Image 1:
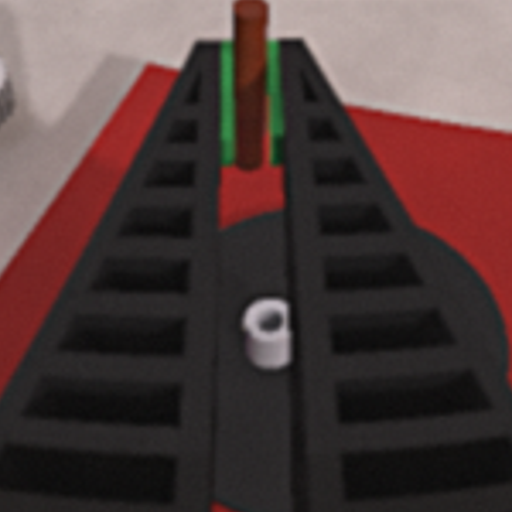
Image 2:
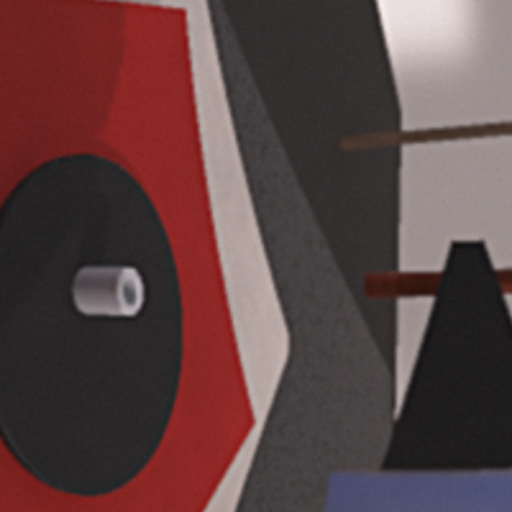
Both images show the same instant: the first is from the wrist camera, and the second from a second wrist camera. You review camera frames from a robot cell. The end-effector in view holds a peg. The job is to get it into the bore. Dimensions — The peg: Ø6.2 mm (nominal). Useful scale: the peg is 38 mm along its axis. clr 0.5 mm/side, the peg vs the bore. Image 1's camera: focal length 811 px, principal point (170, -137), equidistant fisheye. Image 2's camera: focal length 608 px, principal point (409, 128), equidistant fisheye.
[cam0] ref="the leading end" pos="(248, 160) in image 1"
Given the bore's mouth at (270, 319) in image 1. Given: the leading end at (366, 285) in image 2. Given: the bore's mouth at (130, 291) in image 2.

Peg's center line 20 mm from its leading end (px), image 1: (249, 86)
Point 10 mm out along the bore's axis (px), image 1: (269, 300)
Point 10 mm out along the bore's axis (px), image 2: (161, 292)
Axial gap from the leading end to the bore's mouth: 67 mm
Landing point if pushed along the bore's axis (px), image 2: (123, 288)
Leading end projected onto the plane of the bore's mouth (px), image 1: (257, 327)
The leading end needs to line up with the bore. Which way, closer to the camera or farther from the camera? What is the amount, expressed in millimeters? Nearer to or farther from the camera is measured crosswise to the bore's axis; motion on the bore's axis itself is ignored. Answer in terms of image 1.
2 mm farther
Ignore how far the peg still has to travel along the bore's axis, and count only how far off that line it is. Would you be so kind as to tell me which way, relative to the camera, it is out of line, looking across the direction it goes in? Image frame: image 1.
Toward the camera
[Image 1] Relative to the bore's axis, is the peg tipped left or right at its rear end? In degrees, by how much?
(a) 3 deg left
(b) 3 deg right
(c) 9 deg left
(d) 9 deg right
b
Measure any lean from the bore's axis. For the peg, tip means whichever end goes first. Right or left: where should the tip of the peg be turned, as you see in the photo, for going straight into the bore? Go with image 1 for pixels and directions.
right
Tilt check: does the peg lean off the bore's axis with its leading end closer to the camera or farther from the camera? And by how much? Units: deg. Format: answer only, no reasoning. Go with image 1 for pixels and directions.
0 deg
